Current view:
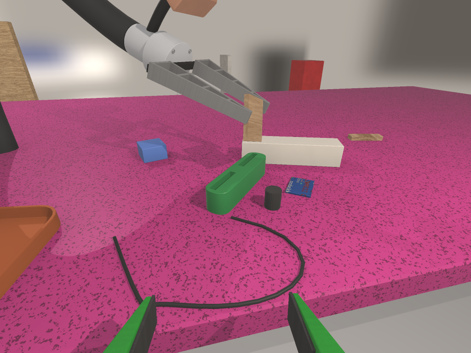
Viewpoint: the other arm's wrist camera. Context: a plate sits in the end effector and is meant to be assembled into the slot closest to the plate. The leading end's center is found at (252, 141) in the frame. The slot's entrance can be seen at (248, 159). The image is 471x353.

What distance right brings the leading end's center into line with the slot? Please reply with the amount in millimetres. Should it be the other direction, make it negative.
-5.3
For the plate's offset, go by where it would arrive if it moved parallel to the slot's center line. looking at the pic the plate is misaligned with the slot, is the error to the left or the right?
to the right
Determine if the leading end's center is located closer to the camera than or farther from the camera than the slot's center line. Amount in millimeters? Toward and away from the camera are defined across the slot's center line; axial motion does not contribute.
Hard to tell from this view: probably between 8.0 mm closer and 7.0 mm farther. A closer look or another angle would help.
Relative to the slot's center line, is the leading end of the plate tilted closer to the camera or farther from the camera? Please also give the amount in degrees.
Closer, 20 deg
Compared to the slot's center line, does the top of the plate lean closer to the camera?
No
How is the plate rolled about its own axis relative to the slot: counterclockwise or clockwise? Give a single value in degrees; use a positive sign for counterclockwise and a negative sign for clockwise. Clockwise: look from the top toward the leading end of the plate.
0
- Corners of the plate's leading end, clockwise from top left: (243, 141), (247, 141), (261, 141), (257, 141)
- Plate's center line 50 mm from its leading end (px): (254, 100)
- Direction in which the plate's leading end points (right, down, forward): [-0.02, 0.99, 0.13]
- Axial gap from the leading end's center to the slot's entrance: 27.5 mm
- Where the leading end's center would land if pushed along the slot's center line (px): (252, 161)
